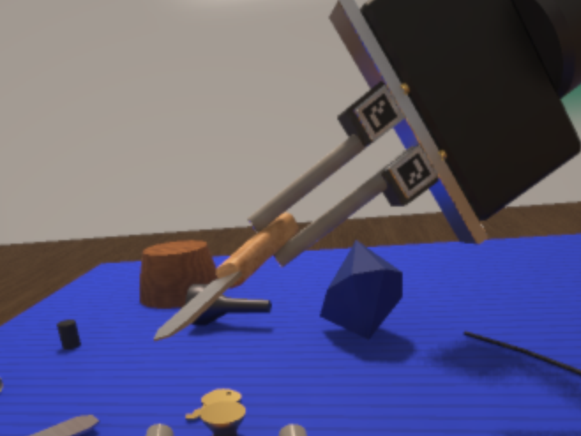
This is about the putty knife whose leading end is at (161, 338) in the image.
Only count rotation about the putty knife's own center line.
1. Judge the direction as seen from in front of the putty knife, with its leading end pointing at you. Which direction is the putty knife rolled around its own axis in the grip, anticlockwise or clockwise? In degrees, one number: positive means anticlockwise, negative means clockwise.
-8
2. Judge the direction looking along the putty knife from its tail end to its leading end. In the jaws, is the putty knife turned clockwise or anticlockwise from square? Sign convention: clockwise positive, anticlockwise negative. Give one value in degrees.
-8
